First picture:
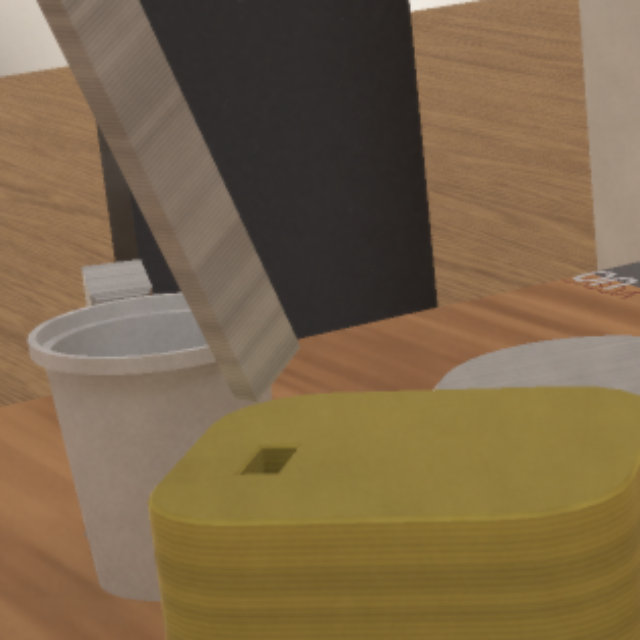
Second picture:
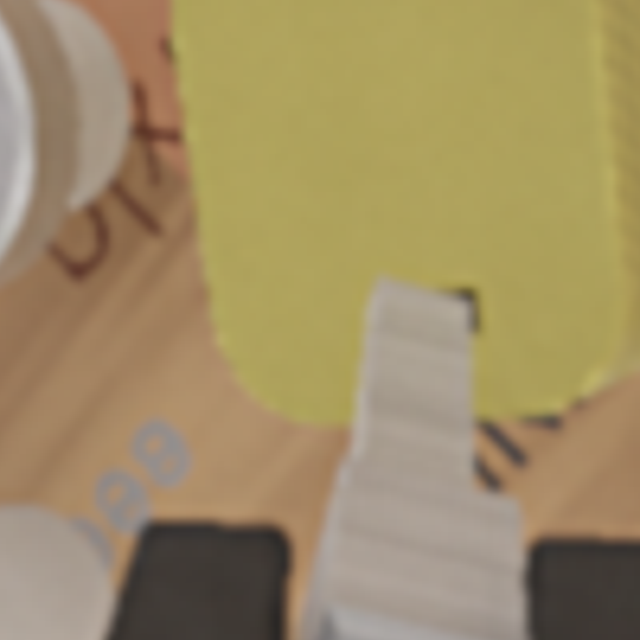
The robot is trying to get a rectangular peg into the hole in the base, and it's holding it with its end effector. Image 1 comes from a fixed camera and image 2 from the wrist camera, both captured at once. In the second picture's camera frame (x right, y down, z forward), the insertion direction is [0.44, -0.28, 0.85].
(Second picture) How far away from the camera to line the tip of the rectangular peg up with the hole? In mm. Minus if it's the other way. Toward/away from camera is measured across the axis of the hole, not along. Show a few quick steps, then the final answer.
The second picture: tip at [419, 303], hole at [430, 314]
The first picture: tip at [269, 375], hole at [268, 458]
Let g be the gap along the axis, d the offset away from the second picture's camera, and s the offset downward in the second picture
s ≈ -1.1 mm
In the second picture it looks 0.6 mm out along the axis: 0.46 g + 0.89 d + 0.01 s = 0.6
In the first picture it looks 7.6 mm out along the axis: 0.96 g + 0.29 d + 0.01 s = 7.6
Solving: g = 9.1 mm, d = -4.0 mm
Final answer: 4.0
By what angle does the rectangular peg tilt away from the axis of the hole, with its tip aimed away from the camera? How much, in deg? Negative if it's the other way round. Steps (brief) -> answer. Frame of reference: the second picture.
Tip at [419, 303]
50 mm back along its center line: [409, 523]
If it were straight, that would be at [69, 423]
The difference has a component of 242.5 px towards the camera
At about 13.46 px/mm, that's 242.5 / 13.46 = 18.0 mm
Its tail end leans asin(18.0 / 50) = 21° that way, so its tip points away from the camera
Final answer: 21
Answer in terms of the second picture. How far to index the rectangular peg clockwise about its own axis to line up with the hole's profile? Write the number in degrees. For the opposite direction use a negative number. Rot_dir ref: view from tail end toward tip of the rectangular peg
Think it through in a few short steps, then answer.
Across its tip, its midline runs from [373, 291] to [464, 315]
Matched to the hole, that would run from [372, 310] to [465, 296]
So it's rolled about 24° clockwise
Final answer: -24
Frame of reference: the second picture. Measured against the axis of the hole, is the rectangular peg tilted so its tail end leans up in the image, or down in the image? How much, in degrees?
Down, 15°
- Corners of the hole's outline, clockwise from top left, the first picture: [261, 445], [298, 444], [276, 472], [237, 473]
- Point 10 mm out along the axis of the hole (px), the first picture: [256, 356]
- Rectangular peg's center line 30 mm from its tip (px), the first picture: [141, 110]
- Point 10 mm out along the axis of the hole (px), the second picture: [377, 333]
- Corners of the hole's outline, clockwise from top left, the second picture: [383, 295], [473, 288], [478, 333], [388, 338]
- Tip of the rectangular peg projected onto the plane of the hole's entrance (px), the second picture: [467, 286]
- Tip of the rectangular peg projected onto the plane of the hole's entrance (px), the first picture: [280, 470]
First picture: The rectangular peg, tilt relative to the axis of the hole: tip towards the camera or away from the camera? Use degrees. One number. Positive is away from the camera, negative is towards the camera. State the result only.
21
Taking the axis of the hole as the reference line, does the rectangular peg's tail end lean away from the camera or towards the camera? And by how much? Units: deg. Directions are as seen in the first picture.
Towards, 21°
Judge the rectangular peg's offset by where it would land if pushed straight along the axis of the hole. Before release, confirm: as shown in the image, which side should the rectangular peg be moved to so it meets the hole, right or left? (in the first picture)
Left
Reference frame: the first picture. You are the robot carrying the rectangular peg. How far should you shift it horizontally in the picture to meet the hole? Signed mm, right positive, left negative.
-0.9 mm
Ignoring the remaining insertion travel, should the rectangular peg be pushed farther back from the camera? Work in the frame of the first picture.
Yes.
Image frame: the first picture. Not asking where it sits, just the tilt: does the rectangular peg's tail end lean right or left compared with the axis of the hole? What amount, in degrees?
Left, 16°
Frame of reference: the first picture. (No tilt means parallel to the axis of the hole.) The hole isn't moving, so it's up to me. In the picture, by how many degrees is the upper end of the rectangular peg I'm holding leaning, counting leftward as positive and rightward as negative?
16°
